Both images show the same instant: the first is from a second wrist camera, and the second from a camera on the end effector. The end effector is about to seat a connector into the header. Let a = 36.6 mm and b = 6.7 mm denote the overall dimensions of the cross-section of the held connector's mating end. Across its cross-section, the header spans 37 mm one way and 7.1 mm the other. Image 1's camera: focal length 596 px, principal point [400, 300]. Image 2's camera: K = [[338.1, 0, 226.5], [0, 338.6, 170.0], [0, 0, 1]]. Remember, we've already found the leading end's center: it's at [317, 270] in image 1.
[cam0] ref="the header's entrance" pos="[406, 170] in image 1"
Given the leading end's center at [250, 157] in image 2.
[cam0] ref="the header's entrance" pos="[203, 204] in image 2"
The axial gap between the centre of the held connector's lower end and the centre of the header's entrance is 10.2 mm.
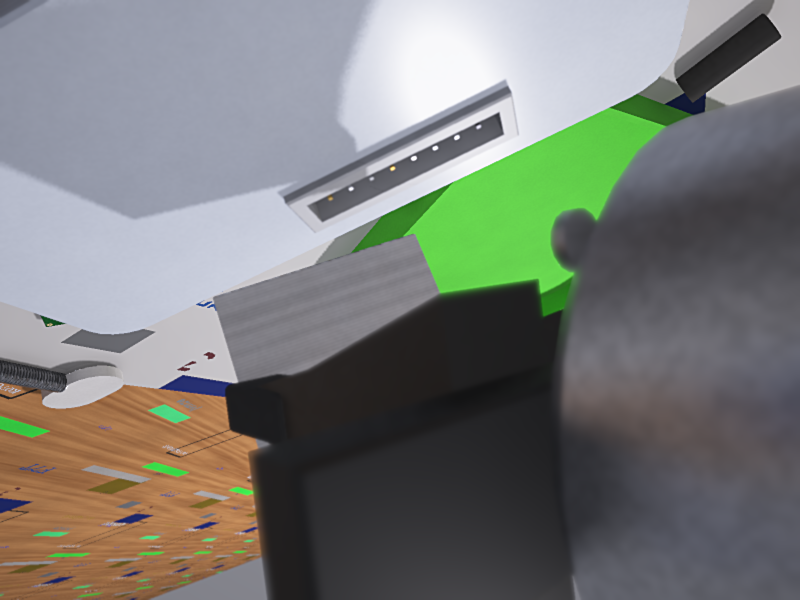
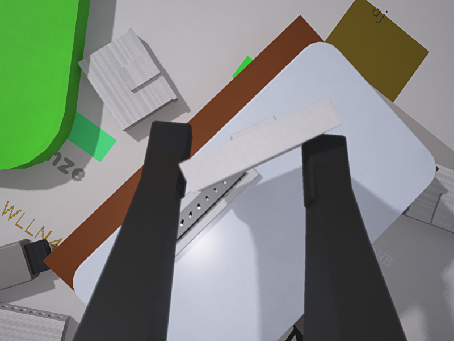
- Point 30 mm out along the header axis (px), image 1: [469, 316]
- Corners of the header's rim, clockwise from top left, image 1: [306, 205], [499, 111], [504, 134], [322, 222]
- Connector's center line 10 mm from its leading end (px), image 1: [336, 321]
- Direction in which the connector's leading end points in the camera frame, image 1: [-0.36, -0.89, 0.28]
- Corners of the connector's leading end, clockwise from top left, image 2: [193, 172], [298, 124], [307, 143], [202, 191]
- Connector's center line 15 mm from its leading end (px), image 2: [255, 151]
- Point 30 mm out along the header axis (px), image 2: [205, 217]
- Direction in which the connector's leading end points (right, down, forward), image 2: [-0.01, 0.07, 1.00]
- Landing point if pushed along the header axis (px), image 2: [246, 158]
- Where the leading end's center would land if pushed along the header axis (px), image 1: [302, 223]
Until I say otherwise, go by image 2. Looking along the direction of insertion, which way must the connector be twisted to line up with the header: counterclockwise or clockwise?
counterclockwise
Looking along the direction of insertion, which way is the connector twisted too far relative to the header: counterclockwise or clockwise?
clockwise
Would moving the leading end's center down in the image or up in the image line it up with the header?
Down
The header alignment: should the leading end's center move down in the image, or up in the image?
Down
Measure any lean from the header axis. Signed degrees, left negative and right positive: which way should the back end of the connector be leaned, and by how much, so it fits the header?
+4°
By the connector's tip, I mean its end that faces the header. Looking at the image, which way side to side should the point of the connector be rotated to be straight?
Left
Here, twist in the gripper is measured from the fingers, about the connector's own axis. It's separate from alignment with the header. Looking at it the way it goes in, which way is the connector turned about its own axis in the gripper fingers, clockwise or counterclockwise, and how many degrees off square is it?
29° counterclockwise
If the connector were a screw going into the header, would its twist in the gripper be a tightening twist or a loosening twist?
It would be a loosening twist of 29 degrees.
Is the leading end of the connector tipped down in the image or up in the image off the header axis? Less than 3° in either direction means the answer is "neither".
Down
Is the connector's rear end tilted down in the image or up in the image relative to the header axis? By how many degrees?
5° up
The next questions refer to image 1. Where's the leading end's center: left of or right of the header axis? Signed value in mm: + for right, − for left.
-21.1
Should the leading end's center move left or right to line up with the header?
Right
